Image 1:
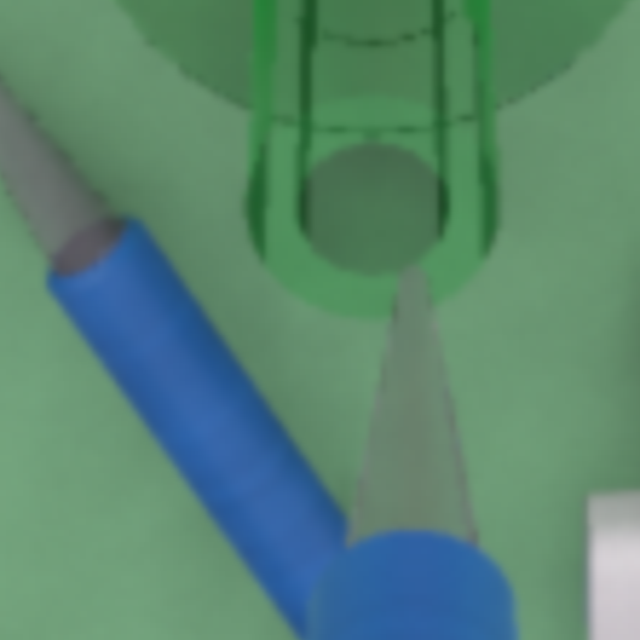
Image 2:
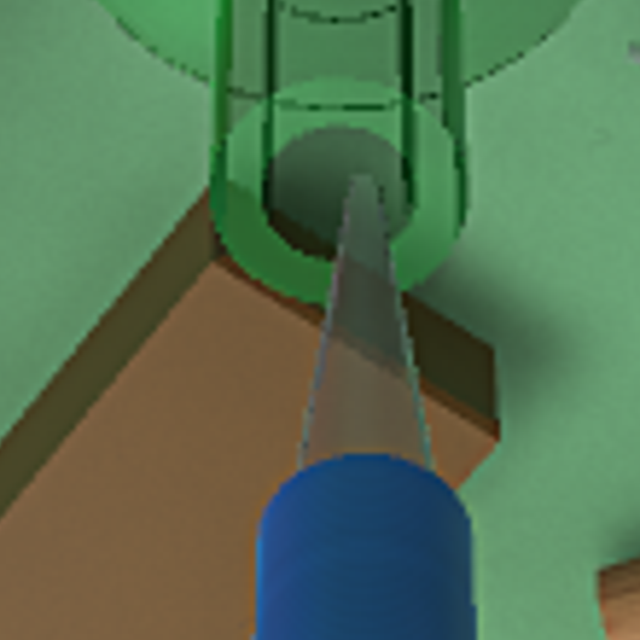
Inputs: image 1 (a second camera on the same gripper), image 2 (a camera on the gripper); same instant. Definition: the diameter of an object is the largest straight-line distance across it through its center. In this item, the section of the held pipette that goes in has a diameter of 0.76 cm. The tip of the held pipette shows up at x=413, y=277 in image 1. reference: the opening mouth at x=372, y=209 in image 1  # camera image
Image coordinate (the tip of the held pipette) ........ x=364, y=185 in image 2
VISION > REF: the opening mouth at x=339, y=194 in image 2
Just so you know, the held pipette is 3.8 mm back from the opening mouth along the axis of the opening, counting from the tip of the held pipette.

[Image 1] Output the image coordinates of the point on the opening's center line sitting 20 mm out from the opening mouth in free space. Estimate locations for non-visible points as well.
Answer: x=373, y=403
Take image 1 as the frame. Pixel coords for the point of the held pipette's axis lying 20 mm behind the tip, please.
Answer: x=413, y=475
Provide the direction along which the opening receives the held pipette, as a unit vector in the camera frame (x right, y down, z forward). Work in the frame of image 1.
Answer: [-0.01, -0.63, 0.78]
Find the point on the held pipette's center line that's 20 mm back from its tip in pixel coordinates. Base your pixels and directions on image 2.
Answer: x=365, y=394
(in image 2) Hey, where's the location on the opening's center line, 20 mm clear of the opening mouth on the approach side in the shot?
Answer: x=339, y=394
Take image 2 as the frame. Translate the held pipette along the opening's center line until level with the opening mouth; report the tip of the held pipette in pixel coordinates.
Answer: x=364, y=150
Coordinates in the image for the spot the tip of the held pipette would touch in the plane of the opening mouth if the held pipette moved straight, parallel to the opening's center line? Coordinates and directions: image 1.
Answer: x=413, y=241
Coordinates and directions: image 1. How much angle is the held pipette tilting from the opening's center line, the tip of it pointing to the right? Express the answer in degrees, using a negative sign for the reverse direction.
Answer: +1
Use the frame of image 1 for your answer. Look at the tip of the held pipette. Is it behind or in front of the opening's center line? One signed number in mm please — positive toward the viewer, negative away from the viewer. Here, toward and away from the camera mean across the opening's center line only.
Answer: -2
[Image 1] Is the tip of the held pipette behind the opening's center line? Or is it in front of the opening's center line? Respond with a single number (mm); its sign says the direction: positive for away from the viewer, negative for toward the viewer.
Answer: +2
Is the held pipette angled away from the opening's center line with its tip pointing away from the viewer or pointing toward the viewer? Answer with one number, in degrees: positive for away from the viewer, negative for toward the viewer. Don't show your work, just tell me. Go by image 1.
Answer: 0
